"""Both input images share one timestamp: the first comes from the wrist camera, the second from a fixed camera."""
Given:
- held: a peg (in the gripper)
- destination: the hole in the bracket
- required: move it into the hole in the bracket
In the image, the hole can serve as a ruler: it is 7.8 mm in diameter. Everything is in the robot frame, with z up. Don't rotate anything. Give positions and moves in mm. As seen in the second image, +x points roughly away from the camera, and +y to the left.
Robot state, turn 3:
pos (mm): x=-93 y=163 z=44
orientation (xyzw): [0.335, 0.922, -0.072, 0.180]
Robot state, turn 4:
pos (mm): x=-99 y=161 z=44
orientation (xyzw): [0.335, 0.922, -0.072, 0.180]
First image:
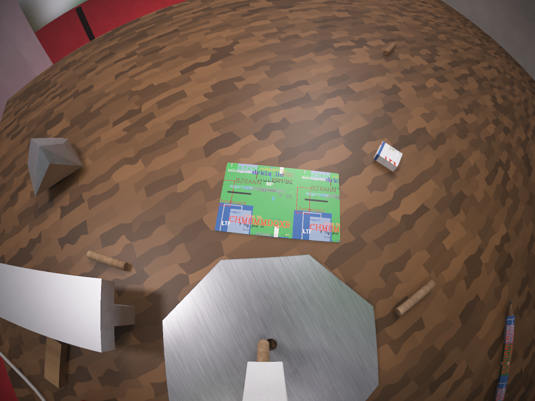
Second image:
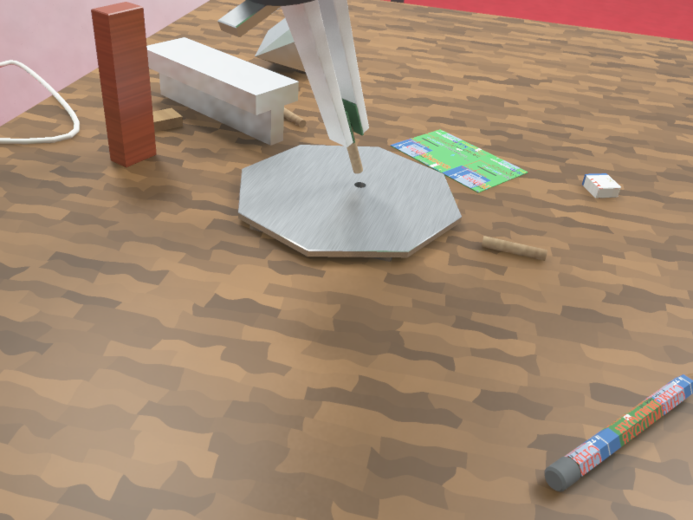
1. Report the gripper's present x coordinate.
-99 mm
